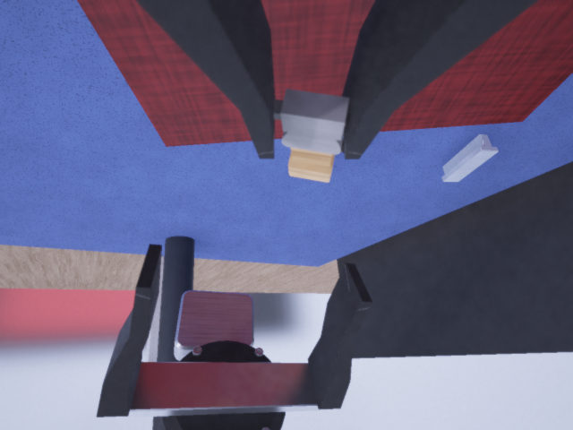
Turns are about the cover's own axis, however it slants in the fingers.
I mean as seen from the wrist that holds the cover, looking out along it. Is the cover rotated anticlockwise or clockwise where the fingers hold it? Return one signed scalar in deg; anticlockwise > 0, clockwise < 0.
-11
